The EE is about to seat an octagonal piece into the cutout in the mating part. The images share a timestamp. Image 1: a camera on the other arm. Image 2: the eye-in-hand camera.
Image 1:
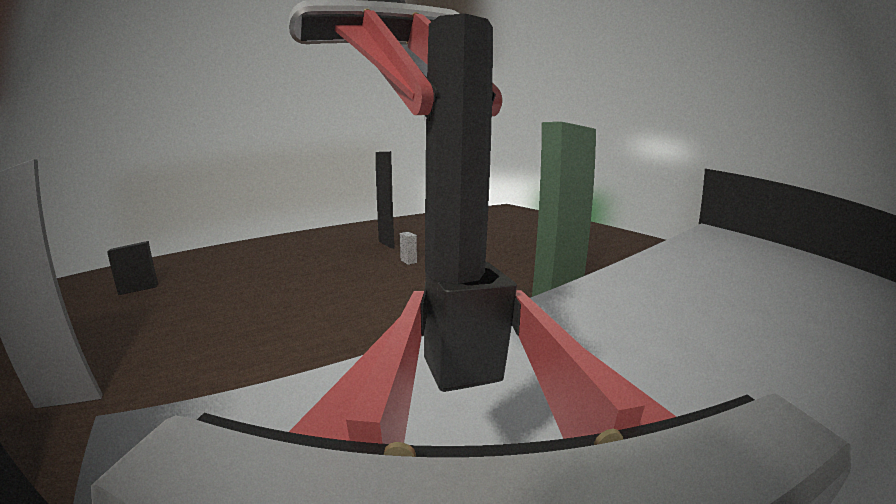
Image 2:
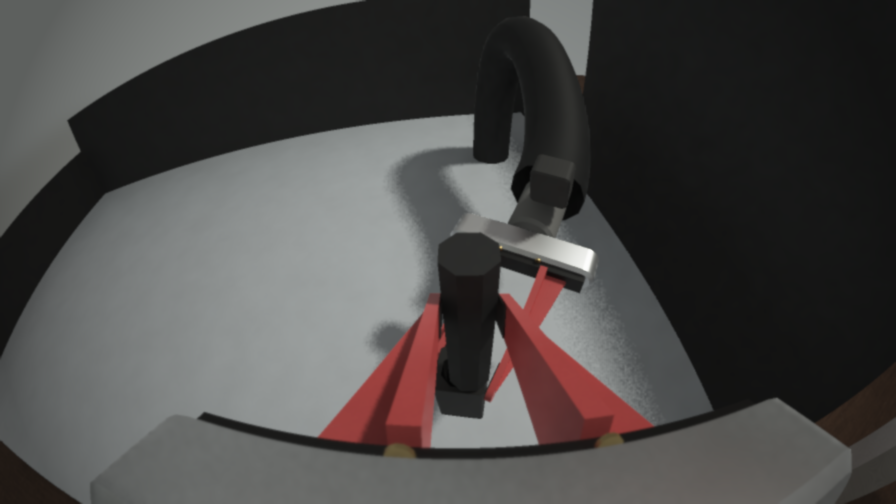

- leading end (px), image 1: x=455, y=272
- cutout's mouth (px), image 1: x=469, y=274
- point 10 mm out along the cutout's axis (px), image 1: x=470, y=253
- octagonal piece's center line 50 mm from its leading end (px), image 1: x=458, y=160
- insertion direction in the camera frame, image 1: [-0.04, 0.96, 0.28]
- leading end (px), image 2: x=469, y=373
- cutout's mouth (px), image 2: x=461, y=370
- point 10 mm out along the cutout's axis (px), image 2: x=460, y=363
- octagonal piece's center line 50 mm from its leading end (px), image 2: x=469, y=333
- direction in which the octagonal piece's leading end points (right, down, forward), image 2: [0.05, 0.73, 0.68]
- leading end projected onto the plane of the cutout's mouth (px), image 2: x=469, y=374
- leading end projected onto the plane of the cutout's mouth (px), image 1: x=455, y=273

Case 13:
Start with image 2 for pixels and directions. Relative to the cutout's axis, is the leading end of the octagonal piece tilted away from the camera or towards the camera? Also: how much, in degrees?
towards, 1 degree

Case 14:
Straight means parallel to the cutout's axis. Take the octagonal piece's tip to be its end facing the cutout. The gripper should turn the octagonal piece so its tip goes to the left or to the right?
So the tip goes to the right.

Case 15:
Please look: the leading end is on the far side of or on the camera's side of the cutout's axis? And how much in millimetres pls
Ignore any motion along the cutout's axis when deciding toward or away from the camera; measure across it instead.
camera's side, 4 mm

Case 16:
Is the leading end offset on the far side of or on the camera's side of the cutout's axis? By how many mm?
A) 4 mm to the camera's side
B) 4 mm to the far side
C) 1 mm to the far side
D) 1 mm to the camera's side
A
